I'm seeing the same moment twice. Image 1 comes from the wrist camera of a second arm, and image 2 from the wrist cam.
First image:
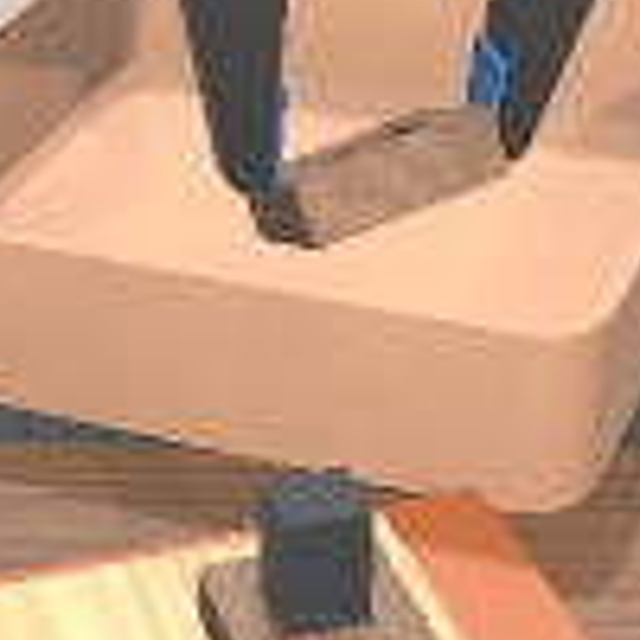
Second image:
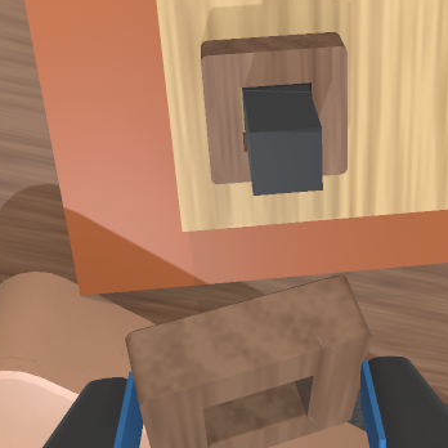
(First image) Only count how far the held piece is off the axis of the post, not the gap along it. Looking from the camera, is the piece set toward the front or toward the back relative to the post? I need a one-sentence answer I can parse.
It is set toward the back.
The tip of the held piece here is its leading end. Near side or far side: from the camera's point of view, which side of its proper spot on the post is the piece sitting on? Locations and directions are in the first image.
Far side
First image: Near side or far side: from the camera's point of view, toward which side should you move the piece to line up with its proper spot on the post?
Near side
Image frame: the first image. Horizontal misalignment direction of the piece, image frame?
right
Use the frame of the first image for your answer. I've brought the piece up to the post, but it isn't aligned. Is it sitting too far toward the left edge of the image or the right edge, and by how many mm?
The right edge, 8.2 mm
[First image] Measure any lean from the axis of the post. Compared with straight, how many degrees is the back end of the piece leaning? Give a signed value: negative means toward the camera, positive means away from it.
+18°
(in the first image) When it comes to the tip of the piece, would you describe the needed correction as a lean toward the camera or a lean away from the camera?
Away
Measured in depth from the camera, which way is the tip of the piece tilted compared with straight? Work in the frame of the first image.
Toward the camera
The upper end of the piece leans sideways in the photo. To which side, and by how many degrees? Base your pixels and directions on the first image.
Left, 20°
